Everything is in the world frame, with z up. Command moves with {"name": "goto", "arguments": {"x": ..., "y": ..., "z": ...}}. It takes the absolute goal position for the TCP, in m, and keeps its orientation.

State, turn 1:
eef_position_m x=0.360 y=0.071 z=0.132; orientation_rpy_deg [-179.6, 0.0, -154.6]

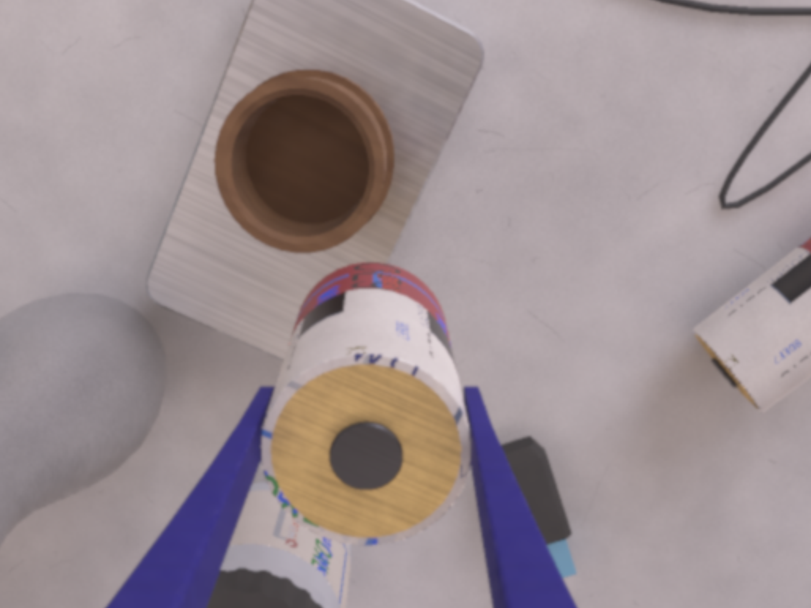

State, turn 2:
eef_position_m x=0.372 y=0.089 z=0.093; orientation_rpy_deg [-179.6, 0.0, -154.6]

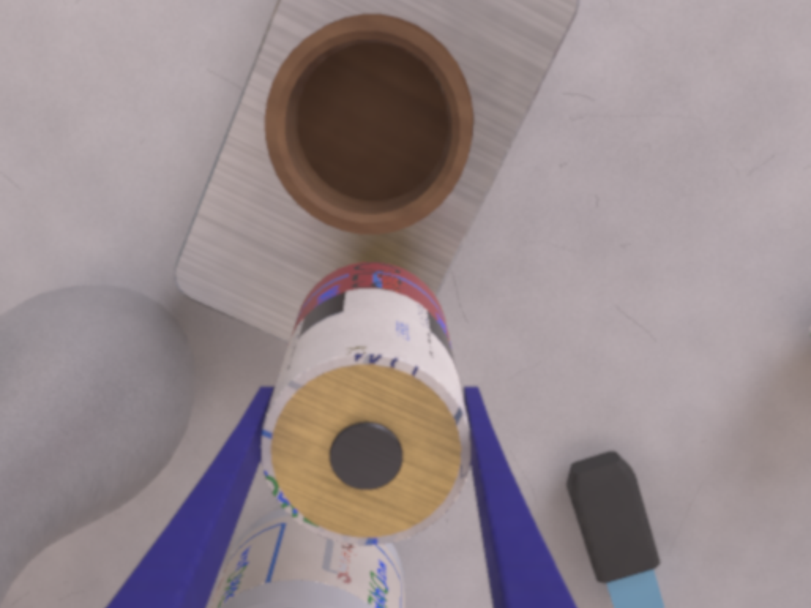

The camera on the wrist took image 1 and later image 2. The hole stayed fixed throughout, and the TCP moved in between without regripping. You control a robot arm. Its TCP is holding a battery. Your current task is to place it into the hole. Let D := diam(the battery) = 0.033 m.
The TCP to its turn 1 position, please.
{"name": "goto", "arguments": {"x": 0.360, "y": 0.071, "z": 0.132}}
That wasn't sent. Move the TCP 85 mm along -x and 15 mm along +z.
{"name": "goto", "arguments": {"x": 0.287, "y": 0.089, "z": 0.108}}
